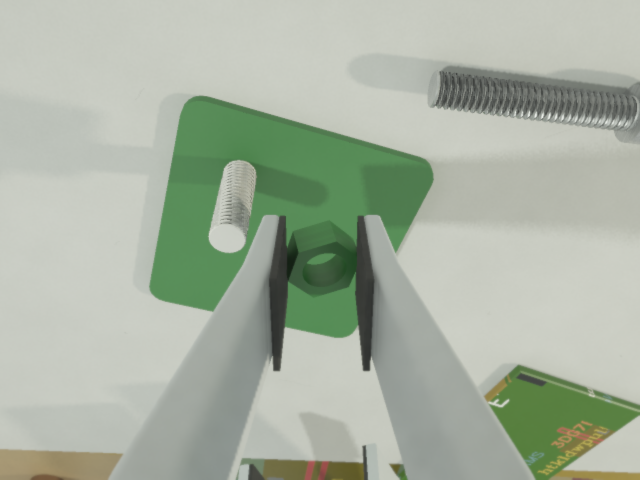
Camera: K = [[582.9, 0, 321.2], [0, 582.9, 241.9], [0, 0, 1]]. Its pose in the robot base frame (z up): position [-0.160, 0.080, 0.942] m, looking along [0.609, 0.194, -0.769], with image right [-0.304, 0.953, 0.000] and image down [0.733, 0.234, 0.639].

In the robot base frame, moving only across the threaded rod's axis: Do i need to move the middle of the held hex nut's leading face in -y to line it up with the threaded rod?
Yes
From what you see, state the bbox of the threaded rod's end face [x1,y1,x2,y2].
[208, 224, 245, 253]
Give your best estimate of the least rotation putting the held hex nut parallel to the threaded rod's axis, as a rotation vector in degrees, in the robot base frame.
[11, 3, 0]
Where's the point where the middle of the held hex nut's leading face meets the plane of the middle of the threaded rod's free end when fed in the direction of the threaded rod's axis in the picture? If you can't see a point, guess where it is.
[317, 237]
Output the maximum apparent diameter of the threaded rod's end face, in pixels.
37 px
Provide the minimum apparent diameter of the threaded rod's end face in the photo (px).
28 px
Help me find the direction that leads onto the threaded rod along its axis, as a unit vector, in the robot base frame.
[0.00, 0.00, -1.00]
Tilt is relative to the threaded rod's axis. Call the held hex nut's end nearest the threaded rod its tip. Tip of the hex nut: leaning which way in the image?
Left
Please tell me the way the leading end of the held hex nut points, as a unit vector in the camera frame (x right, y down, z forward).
[-0.20, -0.63, 0.75]
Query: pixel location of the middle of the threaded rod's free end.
[227, 239]
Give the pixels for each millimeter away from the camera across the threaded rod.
3.0
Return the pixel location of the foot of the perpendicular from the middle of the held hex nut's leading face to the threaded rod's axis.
[225, 250]
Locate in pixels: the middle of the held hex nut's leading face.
[317, 248]
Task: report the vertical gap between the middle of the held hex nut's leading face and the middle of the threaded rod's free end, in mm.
4 mm
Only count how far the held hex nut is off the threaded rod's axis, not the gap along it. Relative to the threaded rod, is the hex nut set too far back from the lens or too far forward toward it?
Too far forward toward the lens, 4 mm.
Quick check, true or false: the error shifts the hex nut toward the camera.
True
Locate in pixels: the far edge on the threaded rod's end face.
[226, 253]
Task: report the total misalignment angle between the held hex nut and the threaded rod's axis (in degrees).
11°
